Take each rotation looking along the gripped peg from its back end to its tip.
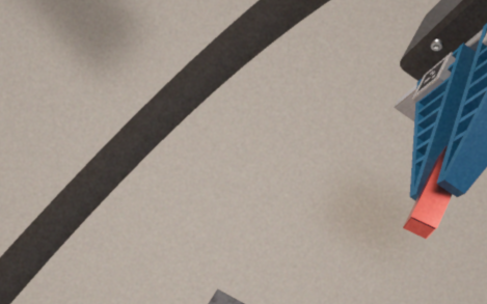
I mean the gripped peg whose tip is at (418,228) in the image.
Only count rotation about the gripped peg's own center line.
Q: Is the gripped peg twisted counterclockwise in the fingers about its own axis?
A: No
